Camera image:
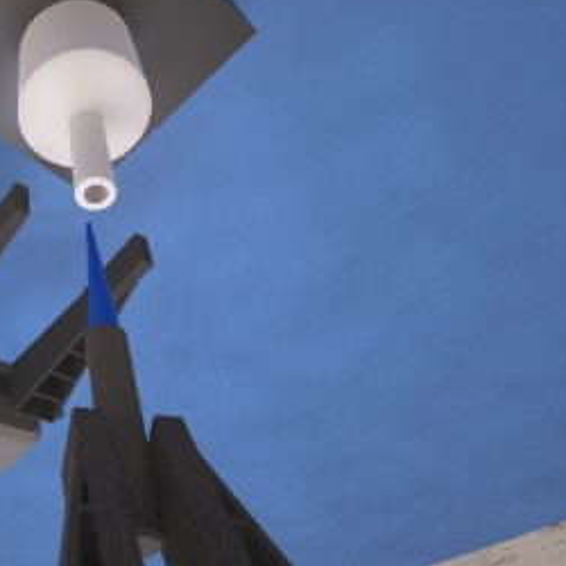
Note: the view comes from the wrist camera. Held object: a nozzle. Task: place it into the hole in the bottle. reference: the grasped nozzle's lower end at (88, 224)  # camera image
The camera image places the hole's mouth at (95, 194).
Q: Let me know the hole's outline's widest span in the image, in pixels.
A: 25 px

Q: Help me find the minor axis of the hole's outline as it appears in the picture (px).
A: 20 px

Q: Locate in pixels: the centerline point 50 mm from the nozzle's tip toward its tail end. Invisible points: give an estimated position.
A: (107, 346)

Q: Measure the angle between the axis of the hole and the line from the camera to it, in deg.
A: 36°

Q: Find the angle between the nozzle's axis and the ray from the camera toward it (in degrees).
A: 37°

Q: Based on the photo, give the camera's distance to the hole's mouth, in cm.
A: 20.9 cm

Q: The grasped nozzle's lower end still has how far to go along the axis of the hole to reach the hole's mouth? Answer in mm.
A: 22.0 mm

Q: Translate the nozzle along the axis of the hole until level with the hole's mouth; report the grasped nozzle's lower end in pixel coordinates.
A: (83, 183)

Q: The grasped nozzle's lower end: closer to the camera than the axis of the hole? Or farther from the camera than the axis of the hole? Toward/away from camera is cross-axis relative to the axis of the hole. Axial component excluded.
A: Closer

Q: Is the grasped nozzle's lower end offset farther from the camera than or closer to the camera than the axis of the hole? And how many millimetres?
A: Closer, 5.3 mm

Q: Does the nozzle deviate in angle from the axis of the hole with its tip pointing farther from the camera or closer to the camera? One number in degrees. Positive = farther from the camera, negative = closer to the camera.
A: 2

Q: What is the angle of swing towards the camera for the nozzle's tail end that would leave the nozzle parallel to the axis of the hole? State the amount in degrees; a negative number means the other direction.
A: -2

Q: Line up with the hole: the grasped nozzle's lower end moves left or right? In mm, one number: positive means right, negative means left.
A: 3.6

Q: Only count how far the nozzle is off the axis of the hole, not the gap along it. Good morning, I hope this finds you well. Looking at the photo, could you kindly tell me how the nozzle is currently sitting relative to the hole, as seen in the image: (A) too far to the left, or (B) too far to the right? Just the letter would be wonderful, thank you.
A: A
